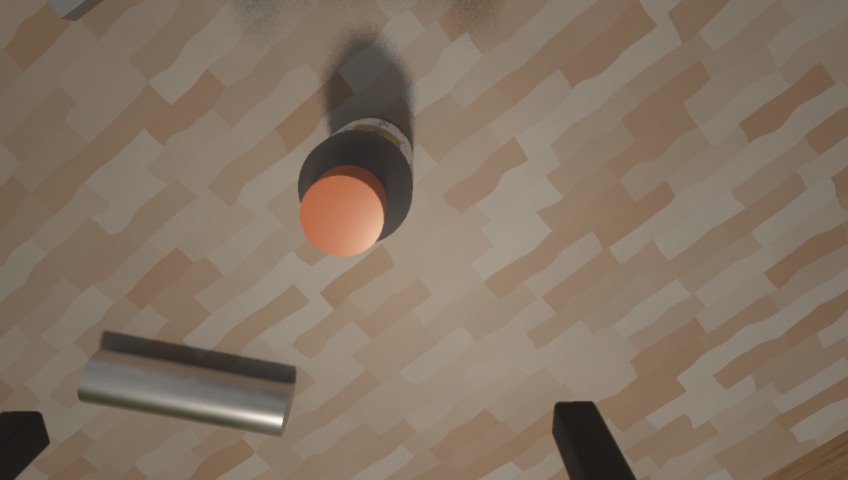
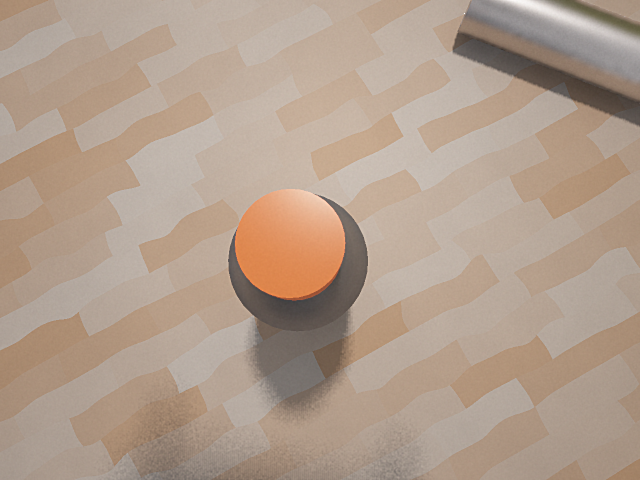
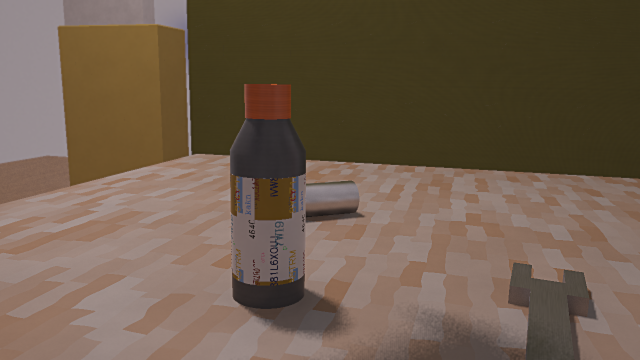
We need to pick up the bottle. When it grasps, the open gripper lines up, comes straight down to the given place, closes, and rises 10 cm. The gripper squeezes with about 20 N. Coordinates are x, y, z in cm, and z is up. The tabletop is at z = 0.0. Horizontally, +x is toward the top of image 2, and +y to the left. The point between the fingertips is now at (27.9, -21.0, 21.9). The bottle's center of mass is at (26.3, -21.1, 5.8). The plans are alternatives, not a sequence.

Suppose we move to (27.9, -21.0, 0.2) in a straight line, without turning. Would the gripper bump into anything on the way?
Yes.

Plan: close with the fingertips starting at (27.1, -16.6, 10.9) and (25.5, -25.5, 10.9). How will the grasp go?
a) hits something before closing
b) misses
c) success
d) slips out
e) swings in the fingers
c

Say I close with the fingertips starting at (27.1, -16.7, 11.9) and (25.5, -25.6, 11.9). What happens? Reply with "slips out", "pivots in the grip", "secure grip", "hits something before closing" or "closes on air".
secure grip

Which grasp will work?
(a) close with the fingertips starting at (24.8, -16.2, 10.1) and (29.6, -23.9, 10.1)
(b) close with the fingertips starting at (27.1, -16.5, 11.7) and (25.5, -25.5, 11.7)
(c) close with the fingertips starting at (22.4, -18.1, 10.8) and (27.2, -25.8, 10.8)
(b)

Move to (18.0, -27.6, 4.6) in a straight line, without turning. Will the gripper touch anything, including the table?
No.

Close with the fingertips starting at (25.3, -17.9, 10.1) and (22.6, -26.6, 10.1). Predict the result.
A finger catches its edge, and pushes it aside.

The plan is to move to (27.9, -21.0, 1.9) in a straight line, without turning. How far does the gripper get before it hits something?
About 16.6 cm

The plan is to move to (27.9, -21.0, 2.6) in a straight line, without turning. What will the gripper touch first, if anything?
The bottle

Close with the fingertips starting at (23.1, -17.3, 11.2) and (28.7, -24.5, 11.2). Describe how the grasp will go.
It's held firmly, and lifts cleanly.
